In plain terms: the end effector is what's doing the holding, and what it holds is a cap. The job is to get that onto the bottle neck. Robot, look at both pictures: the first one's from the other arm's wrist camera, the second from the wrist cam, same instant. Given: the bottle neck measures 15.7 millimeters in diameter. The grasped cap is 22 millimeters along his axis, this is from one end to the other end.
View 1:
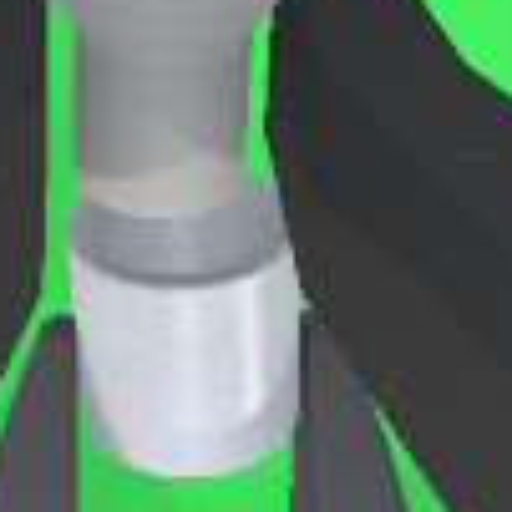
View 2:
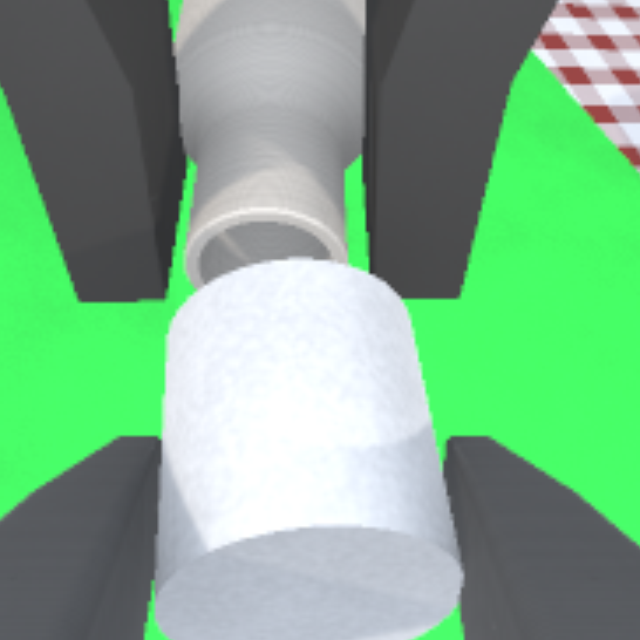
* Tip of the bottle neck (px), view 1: (158, 173)
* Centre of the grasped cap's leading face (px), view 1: (180, 220)
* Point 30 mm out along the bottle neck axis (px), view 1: (151, 423)
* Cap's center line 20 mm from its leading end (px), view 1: (189, 383)
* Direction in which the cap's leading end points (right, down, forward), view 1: [-0.08, -0.88, -0.47]
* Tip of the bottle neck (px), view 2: (265, 267)
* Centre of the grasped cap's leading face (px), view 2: (289, 338)
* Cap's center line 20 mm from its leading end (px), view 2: (308, 569)
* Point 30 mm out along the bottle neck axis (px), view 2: (250, 611)
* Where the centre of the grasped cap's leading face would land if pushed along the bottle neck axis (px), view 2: (290, 281)
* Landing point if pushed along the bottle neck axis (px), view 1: (182, 161)
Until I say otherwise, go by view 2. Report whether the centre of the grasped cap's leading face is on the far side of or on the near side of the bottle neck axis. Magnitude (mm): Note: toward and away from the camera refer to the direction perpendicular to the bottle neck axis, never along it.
Far side, 2 mm
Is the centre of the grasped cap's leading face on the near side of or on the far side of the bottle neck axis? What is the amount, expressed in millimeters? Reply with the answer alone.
Far side, 2 mm
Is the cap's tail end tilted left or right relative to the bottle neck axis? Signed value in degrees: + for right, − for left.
5
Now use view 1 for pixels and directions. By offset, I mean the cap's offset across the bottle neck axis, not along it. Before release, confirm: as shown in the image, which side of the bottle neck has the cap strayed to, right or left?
Right
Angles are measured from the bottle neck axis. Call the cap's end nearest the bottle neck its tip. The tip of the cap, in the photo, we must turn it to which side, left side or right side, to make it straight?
right
